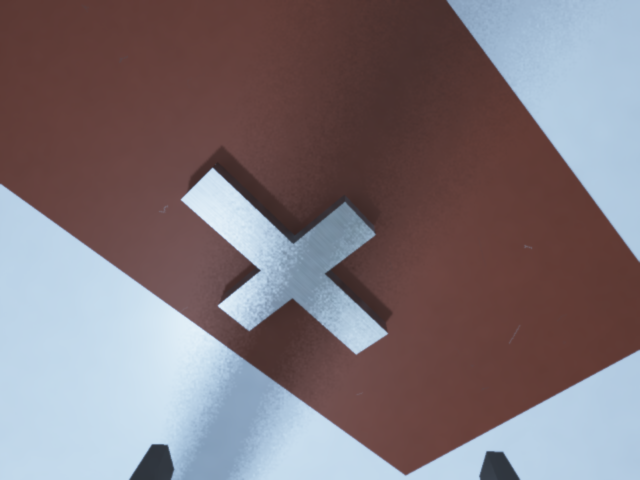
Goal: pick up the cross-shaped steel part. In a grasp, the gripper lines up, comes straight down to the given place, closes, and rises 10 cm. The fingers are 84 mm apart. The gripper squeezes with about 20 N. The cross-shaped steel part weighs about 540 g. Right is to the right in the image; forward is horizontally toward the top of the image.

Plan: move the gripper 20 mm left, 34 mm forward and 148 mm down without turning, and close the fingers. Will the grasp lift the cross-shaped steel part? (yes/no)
no
